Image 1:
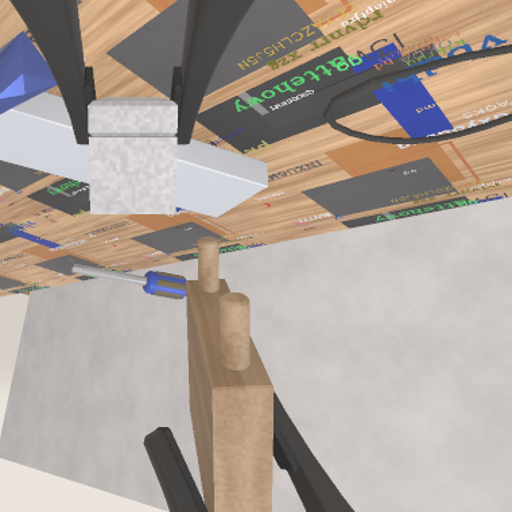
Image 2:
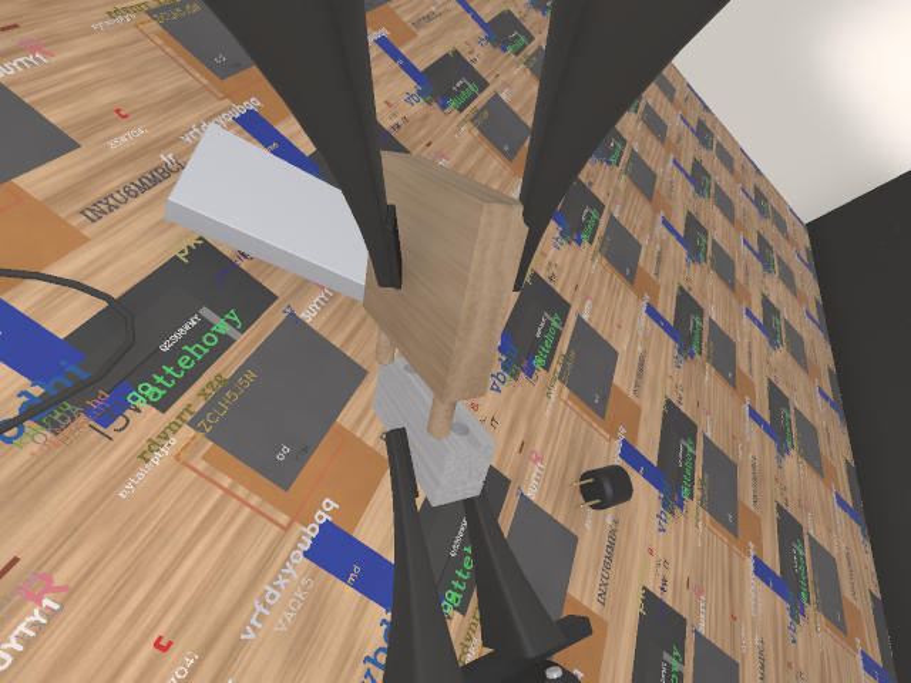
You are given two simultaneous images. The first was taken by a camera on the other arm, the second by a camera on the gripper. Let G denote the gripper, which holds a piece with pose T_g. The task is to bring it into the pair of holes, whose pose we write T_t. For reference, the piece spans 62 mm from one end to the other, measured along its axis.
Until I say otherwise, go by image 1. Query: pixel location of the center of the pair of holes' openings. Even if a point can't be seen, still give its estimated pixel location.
x=133, y=187

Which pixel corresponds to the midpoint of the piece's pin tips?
x=219, y=263

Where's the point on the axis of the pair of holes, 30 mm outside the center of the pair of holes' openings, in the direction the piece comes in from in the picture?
x=133, y=288

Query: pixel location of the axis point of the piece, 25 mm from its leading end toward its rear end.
x=220, y=354

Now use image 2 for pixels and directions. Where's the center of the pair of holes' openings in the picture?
x=434, y=396

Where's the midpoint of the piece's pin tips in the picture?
x=408, y=393

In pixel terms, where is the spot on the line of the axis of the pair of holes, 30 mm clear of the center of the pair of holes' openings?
x=453, y=321

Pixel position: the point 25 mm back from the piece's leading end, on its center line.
x=421, y=316

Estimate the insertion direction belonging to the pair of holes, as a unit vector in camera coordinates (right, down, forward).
[-0.23, 0.87, 0.43]

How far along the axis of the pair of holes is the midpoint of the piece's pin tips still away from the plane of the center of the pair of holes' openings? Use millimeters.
15.5 mm

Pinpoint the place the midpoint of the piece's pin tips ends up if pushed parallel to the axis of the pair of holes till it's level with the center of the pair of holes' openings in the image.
x=398, y=435

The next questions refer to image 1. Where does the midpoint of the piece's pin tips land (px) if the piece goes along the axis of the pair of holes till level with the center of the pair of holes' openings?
x=221, y=202

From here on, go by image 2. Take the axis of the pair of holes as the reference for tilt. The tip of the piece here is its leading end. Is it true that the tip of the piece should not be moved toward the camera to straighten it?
No

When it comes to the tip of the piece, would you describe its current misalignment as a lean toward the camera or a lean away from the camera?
Away

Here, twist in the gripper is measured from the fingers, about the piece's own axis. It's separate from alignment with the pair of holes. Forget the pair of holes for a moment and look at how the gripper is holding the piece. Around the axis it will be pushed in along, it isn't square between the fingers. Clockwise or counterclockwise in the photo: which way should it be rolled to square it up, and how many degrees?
clockwise, 30 degrees

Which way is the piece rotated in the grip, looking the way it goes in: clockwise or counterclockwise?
counterclockwise

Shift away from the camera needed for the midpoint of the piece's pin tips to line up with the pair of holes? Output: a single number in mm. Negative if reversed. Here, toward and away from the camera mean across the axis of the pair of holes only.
+26.0

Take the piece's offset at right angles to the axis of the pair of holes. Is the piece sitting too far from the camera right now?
No
